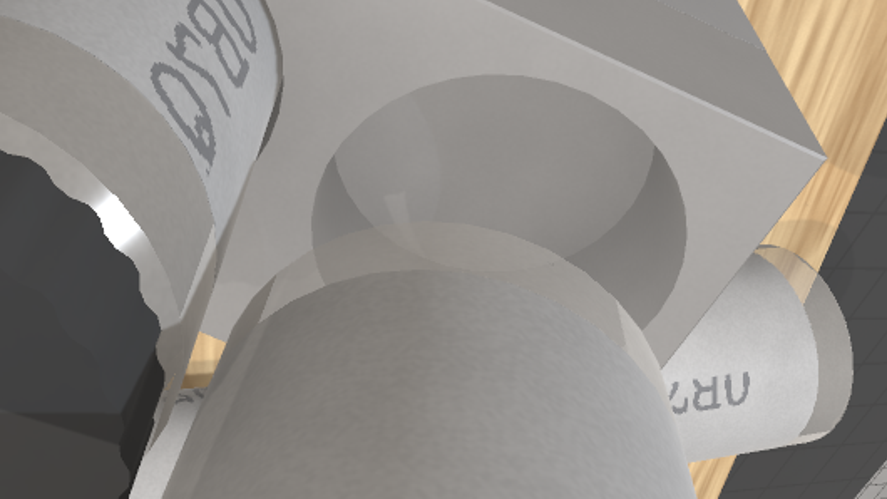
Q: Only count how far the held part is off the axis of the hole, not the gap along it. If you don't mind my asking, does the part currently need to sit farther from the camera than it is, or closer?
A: farther

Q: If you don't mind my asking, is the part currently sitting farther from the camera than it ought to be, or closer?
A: closer

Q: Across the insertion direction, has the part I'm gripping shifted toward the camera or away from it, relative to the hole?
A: It has shifted toward the camera.

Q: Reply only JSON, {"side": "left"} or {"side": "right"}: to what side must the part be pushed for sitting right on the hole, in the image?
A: {"side": "right"}

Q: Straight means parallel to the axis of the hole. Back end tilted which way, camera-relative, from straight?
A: Toward the camera.
